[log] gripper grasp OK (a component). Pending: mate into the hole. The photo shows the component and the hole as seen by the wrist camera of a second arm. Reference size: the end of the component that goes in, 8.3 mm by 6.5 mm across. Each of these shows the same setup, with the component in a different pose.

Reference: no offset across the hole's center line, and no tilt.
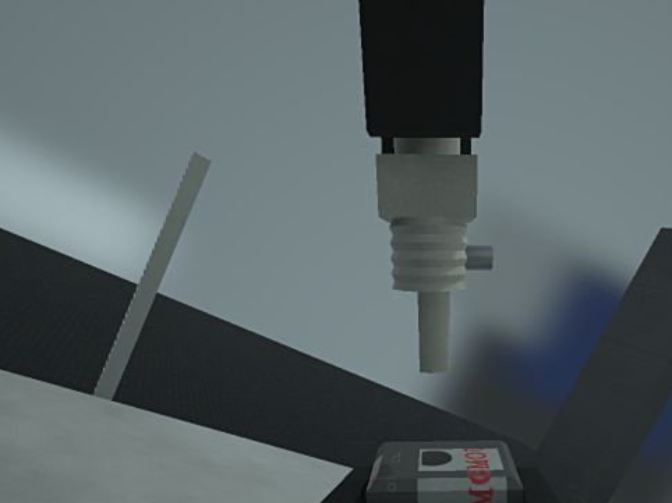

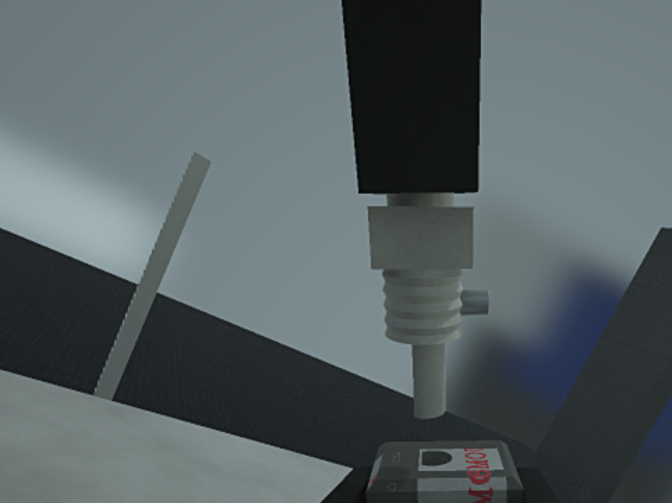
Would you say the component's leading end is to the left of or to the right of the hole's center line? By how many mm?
1.3 mm left
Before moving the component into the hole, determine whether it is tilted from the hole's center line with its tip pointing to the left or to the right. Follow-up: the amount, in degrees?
0°
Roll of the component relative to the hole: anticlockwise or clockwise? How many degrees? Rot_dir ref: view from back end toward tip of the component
1° anticlockwise
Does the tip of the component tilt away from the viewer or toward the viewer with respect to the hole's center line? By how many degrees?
2° away
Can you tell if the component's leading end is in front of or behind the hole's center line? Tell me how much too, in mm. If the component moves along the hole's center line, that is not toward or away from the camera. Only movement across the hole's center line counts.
4.5 mm in front
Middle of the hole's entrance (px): (432, 457)
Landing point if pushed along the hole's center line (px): (426, 466)
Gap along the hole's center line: 12.6 mm

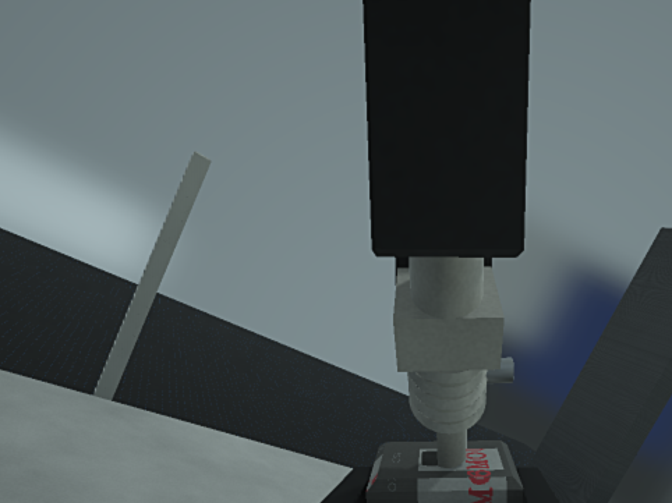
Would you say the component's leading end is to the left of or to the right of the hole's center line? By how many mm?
3.4 mm right
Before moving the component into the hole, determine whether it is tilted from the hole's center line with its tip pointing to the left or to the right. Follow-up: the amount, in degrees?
0°
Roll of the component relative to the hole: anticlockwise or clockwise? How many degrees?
1° anticlockwise
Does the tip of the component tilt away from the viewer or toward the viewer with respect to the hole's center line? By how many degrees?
22° away
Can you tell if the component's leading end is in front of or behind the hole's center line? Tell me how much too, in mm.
2.4 mm in front
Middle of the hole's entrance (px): (432, 457)
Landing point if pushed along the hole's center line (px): (447, 461)
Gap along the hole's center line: 1.6 mm

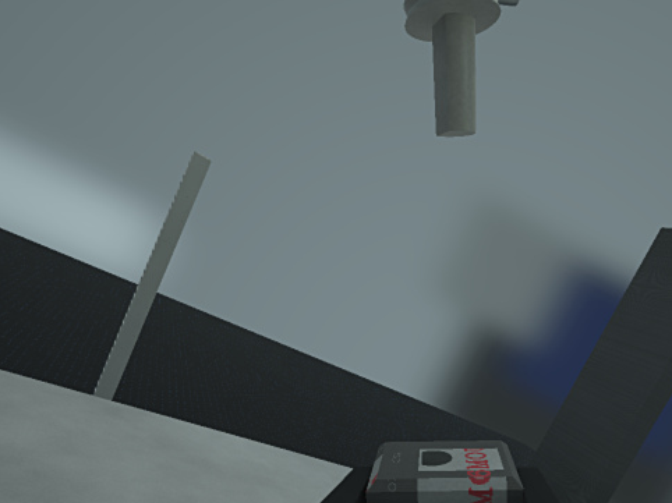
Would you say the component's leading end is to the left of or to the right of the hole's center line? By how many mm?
5.0 mm right
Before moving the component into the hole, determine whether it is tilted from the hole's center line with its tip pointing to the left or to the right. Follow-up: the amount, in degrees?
2° right
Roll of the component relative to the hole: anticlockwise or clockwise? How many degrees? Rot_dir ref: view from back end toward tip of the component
19° anticlockwise
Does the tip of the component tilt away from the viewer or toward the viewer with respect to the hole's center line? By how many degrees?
4° away
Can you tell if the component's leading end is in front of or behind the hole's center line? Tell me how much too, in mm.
0.2 mm behind
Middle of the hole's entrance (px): (432, 457)
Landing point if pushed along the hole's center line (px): (454, 457)
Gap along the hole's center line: 65.4 mm

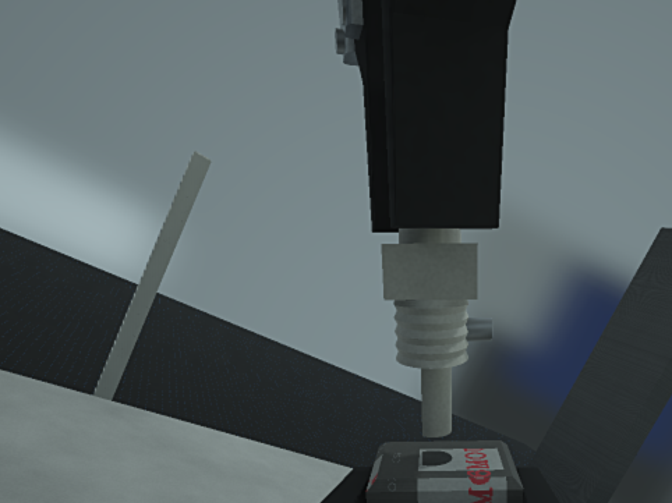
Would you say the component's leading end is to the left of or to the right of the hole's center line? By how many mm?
0.3 mm right
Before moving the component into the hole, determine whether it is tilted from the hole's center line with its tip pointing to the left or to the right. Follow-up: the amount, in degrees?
0°
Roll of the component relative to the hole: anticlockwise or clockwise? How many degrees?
0°
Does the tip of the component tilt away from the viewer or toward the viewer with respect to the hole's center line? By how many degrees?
0°
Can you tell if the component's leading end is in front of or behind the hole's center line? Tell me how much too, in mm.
0.0 mm
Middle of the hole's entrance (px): (432, 457)
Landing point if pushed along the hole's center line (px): (433, 457)
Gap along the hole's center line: 6.5 mm

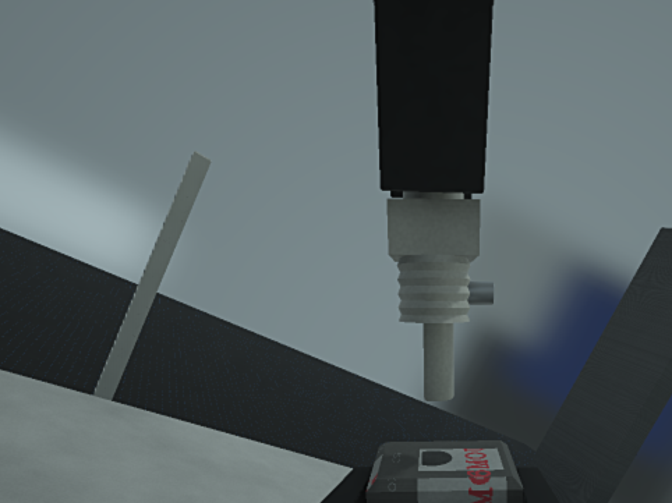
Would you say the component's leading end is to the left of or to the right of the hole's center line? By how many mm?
0.7 mm right
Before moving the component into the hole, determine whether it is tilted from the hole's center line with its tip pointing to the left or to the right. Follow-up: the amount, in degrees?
0°
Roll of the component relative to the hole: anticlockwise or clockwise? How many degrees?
1° anticlockwise
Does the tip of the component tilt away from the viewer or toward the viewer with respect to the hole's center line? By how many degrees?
5° toward
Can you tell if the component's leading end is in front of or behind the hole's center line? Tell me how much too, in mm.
2.2 mm behind
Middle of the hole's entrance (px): (432, 457)
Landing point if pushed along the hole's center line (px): (435, 454)
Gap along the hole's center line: 13.7 mm

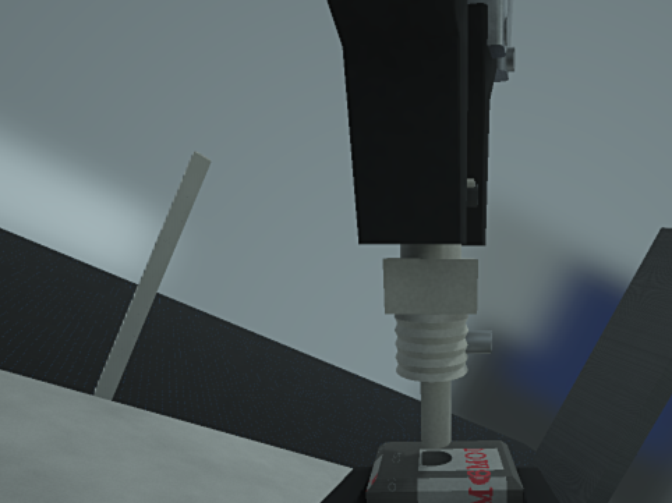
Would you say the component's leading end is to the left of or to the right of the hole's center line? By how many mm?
0.0 mm
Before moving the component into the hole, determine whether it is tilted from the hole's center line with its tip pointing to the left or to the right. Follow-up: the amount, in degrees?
1° left
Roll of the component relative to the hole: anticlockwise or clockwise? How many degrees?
0°
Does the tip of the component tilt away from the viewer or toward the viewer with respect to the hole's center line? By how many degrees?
0°
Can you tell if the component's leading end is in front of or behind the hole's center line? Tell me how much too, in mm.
0.0 mm
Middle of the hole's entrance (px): (432, 457)
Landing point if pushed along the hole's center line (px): (432, 457)
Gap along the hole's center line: 3.8 mm

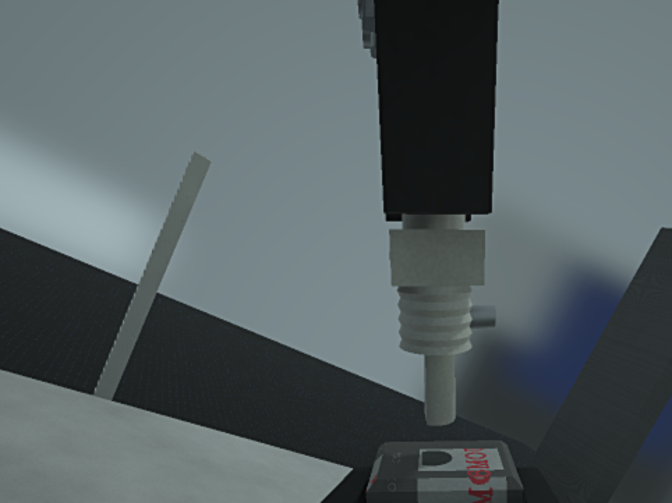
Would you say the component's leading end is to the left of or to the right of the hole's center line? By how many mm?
1.0 mm right
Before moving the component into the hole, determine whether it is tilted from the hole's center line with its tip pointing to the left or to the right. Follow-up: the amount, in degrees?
0°
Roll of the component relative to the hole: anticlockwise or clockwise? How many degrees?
5° anticlockwise
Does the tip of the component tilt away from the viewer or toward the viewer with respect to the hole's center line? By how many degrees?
0°
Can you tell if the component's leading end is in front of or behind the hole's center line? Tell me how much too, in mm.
0.9 mm behind
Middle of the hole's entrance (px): (432, 457)
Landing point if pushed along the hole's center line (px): (436, 456)
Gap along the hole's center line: 8.9 mm
